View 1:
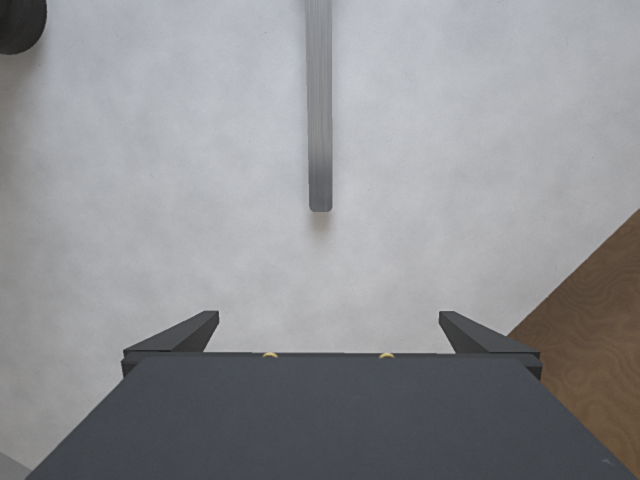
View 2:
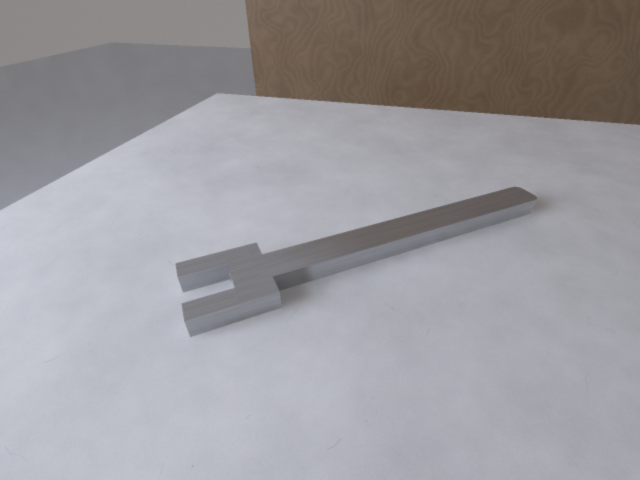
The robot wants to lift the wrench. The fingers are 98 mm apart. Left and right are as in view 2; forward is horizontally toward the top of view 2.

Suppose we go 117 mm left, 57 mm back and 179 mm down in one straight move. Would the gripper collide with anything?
No
